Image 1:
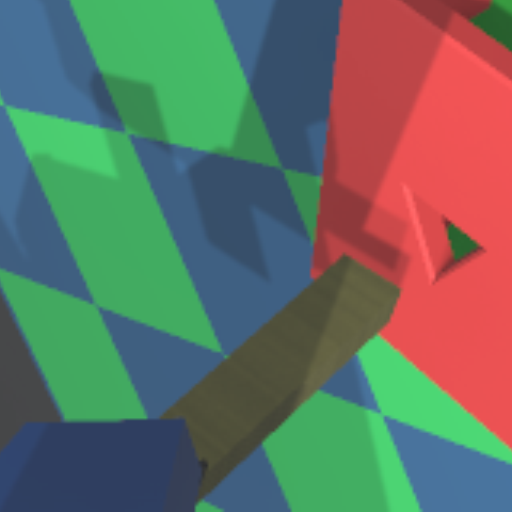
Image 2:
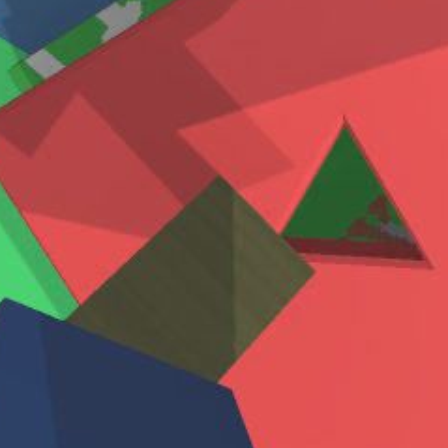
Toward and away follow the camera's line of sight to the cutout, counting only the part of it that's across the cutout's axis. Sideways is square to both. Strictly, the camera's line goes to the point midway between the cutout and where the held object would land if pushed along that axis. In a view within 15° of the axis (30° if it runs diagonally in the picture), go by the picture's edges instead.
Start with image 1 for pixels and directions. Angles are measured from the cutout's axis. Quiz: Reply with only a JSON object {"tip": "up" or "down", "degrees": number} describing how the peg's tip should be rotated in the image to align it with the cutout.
{"tip": "down", "degrees": 5}

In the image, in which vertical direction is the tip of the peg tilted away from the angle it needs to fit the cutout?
Up

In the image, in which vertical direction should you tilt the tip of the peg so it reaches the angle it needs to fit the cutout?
Down

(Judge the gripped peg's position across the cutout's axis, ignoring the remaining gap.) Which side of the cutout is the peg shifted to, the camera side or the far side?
The far side, 4.5 mm.

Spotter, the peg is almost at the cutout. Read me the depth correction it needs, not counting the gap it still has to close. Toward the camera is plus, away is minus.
+4.5 mm

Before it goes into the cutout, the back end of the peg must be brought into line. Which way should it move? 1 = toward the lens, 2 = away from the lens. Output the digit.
1

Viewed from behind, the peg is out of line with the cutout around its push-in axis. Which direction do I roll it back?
Clockwise
